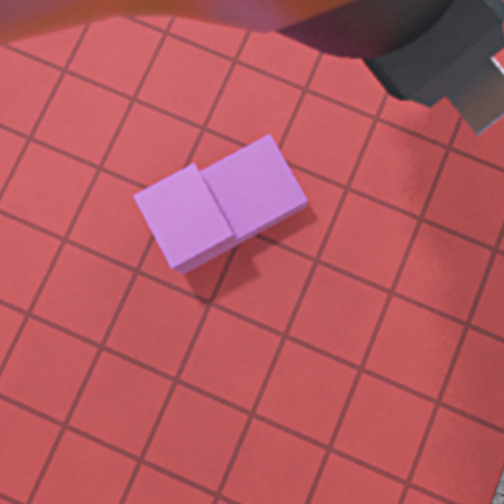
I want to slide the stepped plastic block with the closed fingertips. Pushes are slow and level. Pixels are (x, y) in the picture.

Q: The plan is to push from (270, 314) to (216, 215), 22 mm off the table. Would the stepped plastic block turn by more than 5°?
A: No
